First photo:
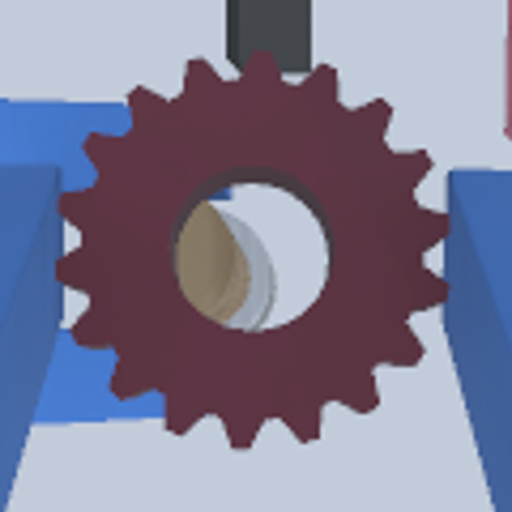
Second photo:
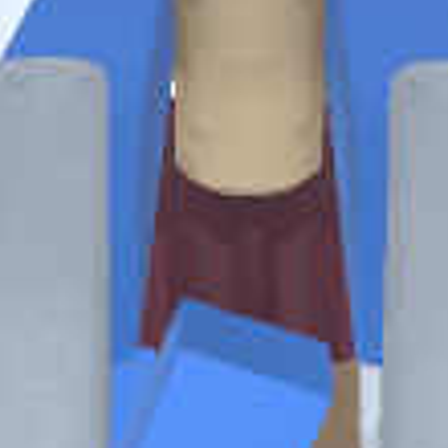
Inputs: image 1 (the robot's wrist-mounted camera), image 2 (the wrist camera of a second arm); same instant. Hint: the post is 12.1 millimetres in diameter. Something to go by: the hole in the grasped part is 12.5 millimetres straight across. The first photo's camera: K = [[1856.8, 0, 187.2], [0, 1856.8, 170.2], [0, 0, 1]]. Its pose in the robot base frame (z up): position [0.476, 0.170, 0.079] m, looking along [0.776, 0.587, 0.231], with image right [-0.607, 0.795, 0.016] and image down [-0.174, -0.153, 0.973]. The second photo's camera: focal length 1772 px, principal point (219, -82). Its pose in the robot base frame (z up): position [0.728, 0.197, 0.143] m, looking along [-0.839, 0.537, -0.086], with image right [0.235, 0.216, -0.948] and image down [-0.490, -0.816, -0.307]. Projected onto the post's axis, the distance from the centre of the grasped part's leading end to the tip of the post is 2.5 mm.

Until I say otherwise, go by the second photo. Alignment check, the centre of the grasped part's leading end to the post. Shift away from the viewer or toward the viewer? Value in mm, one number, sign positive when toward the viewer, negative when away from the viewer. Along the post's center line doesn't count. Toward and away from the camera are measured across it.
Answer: 7.6
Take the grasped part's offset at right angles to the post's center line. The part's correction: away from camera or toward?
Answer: Toward the camera.
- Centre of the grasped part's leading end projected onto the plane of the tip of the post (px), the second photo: (243, 129)
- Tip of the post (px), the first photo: (161, 255)
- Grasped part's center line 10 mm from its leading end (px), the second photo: (245, 258)
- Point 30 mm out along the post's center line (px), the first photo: (130, 237)
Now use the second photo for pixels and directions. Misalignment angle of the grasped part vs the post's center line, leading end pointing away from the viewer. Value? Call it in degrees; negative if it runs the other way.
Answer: -1
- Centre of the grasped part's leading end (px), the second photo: (243, 156)
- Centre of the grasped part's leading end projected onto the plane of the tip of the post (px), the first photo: (252, 260)
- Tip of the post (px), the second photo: (248, 168)
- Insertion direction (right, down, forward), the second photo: [0.00, -0.95, -0.30]
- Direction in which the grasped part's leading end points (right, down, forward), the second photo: [-0.03, -0.95, -0.32]
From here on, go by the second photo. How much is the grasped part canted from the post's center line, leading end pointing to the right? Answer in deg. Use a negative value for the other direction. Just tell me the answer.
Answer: -2
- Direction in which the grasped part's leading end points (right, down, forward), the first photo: [0.03, 0.12, 0.99]
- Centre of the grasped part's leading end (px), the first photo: (251, 259)
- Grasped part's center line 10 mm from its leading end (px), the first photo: (251, 250)
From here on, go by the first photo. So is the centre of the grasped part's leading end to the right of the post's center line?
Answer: Yes
